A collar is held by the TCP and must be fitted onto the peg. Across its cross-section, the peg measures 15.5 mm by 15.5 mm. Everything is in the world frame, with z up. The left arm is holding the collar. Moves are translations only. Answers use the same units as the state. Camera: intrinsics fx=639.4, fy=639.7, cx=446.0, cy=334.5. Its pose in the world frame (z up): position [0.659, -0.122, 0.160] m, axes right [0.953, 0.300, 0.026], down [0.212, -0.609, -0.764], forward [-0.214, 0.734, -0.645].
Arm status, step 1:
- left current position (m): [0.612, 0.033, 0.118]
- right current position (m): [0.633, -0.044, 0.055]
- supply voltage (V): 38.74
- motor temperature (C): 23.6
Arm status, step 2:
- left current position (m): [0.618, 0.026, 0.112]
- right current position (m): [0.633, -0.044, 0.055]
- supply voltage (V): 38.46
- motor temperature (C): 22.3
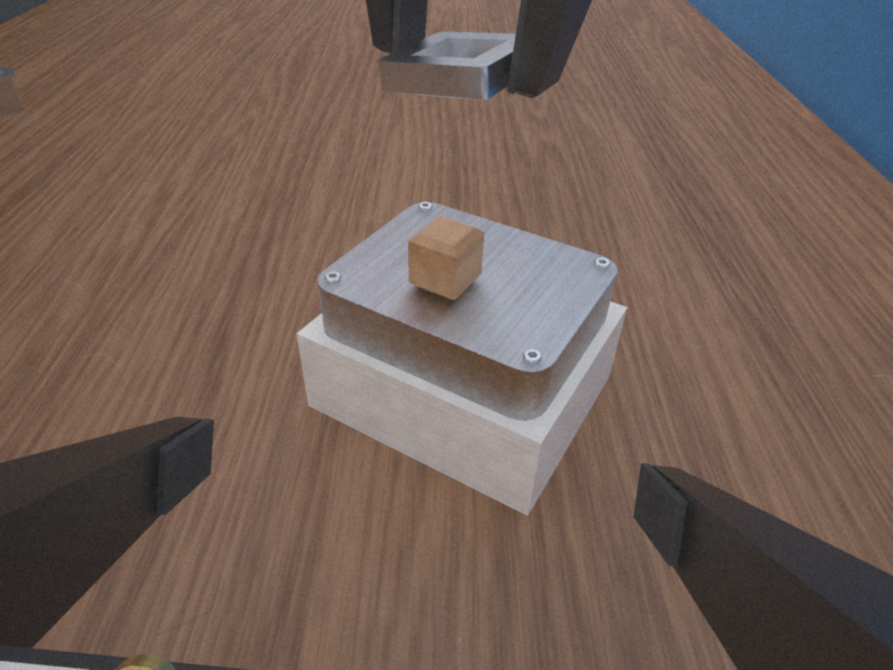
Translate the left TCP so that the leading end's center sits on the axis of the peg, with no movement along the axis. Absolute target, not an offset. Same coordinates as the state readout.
[0.615, 0.027, 0.112]
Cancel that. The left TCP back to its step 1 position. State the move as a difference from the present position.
[-0.006, 0.007, 0.006]
